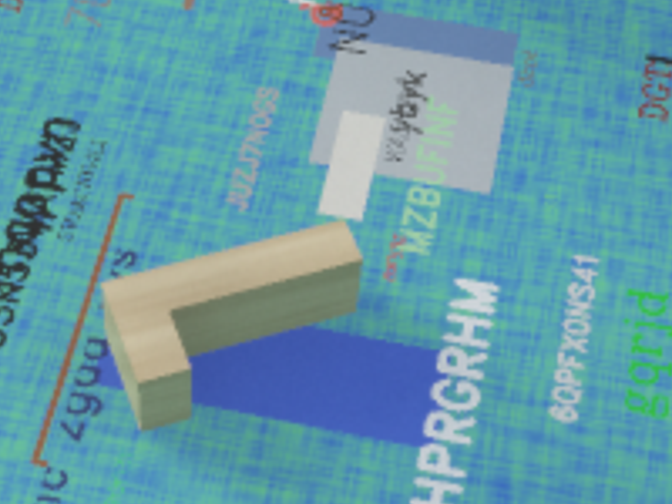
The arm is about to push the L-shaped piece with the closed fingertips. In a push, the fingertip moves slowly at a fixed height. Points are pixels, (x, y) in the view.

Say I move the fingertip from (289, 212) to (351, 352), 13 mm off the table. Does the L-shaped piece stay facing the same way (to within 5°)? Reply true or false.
false
